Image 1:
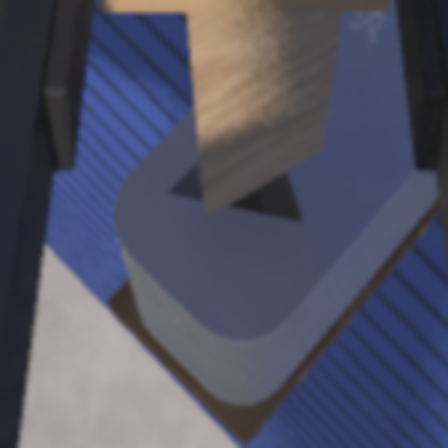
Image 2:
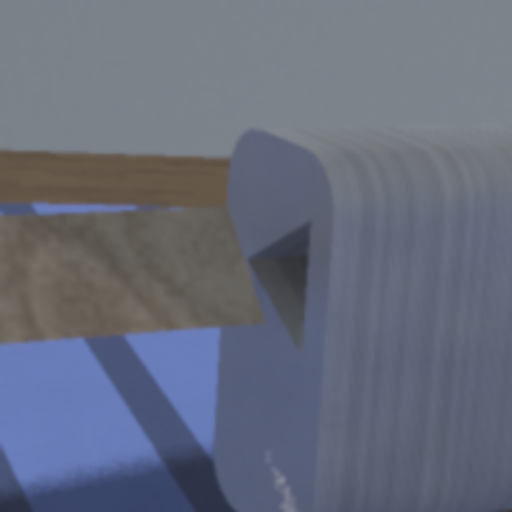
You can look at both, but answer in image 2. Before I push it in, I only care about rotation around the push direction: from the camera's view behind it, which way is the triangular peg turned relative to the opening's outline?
Counterclockwise

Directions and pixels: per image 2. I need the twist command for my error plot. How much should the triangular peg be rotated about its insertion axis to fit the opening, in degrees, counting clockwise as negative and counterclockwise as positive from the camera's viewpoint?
-42°
